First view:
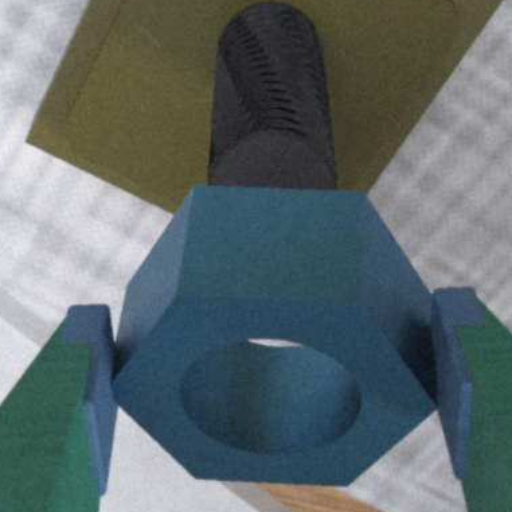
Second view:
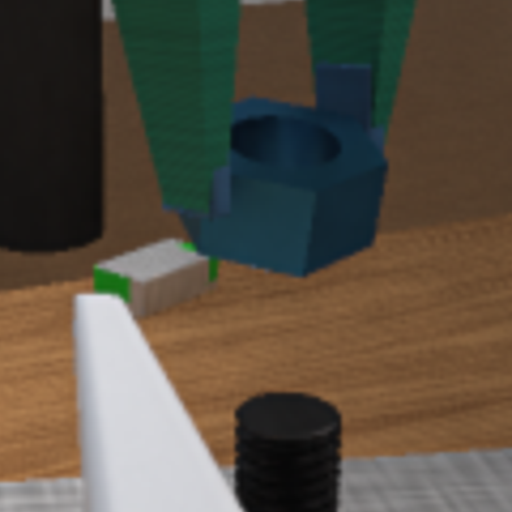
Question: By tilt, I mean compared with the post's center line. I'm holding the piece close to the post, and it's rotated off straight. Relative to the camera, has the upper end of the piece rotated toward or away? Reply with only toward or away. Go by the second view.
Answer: toward
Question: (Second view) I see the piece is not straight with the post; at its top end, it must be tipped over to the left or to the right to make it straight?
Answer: It must be tipped to the left.
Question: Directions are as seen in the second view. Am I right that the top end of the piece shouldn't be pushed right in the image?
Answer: Yes
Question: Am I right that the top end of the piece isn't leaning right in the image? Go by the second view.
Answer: No
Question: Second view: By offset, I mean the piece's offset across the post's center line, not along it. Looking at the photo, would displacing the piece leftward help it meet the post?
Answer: No
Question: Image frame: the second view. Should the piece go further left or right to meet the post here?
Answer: right
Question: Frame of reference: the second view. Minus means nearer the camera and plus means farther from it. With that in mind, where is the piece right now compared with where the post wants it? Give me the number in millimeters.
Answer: +5.3 mm
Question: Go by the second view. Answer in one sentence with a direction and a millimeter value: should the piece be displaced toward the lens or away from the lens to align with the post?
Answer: It should be displaced 5.3 mm toward the lens.
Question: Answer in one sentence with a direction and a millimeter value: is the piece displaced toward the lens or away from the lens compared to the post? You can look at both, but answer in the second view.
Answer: It is displaced 5.3 mm away from the lens.
